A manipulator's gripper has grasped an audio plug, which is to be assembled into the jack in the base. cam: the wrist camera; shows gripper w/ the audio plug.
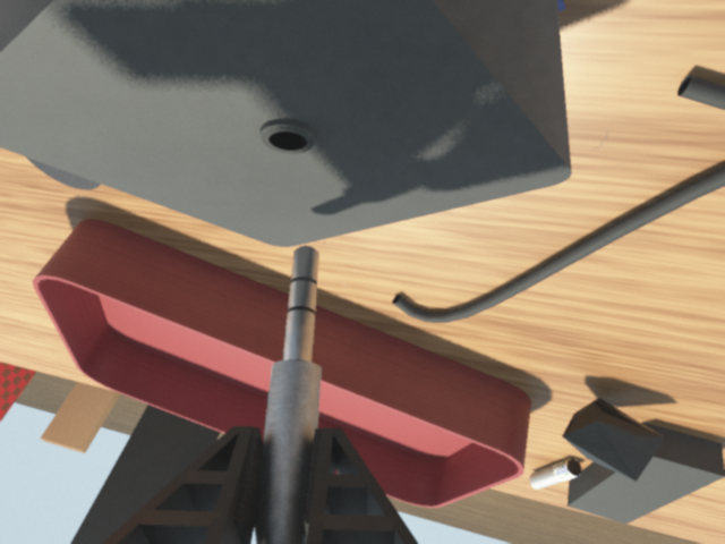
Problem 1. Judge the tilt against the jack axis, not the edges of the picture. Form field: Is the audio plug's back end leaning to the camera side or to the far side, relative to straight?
The back end leans 13° to the camera side.
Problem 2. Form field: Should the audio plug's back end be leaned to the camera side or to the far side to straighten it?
The back end should be leaned 13° to the far side.
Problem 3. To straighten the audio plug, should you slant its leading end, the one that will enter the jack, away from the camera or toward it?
toward
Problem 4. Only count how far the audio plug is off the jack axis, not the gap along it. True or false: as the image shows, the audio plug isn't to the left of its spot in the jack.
True
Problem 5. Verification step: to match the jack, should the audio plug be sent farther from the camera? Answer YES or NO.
NO
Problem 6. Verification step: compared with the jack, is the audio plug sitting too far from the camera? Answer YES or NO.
YES
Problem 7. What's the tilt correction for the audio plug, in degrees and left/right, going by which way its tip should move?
2° left
